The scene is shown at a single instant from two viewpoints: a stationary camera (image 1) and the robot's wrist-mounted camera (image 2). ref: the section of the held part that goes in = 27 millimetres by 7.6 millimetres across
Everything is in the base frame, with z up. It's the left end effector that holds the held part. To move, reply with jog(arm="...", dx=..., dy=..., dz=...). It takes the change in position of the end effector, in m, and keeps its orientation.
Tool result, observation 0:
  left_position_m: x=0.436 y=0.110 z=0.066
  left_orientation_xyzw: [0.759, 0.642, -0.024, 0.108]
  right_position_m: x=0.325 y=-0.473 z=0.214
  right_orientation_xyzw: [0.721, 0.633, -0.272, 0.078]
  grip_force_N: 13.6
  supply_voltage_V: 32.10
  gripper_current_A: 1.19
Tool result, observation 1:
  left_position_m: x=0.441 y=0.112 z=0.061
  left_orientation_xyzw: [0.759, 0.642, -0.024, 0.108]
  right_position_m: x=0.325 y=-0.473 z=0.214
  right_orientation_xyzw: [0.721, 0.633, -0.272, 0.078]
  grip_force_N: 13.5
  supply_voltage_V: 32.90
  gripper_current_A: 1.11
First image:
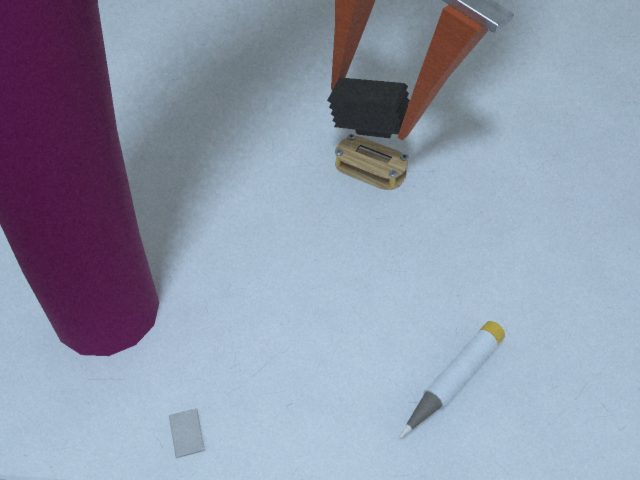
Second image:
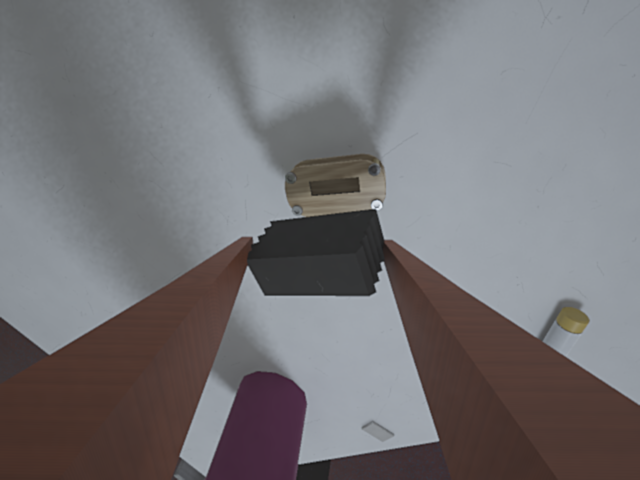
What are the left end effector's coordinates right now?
x=0.441 y=0.112 z=0.061
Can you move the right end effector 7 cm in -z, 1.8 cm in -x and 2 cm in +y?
jog(arm="right", dx=-0.018, dy=0.020, dz=-0.070)
